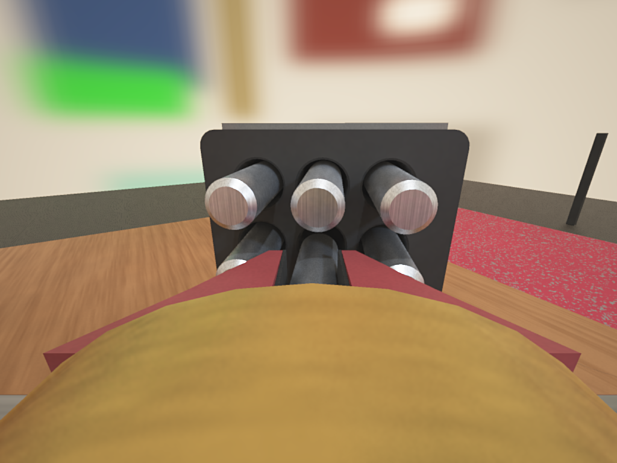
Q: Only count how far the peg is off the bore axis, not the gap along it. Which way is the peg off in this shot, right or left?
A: It's off to the left.

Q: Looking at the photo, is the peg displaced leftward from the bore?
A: Yes

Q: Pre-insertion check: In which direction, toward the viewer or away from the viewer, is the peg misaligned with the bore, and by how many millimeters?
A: Away from the viewer, 1 mm

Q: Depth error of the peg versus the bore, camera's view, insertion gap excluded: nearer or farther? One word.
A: farther

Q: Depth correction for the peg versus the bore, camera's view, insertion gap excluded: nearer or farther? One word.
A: nearer
